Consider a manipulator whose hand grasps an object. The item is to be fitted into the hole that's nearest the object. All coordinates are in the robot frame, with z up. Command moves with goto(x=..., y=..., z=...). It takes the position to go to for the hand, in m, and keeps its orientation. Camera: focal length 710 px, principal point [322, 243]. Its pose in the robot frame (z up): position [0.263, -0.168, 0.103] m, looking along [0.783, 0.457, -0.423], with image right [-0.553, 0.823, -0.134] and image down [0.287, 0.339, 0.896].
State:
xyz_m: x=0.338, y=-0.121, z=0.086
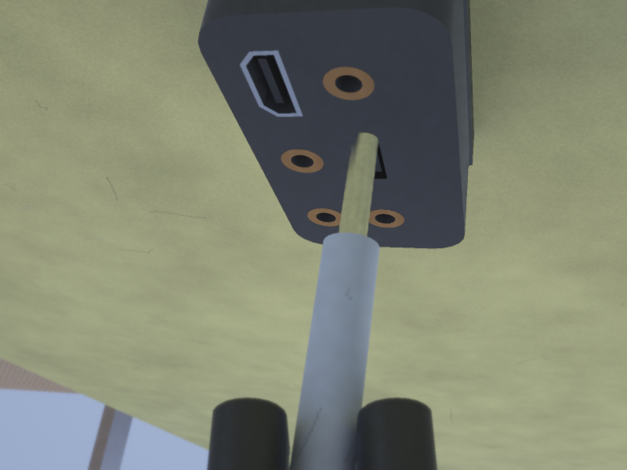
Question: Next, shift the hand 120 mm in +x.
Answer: goto(x=0.458, y=-0.121, z=0.086)
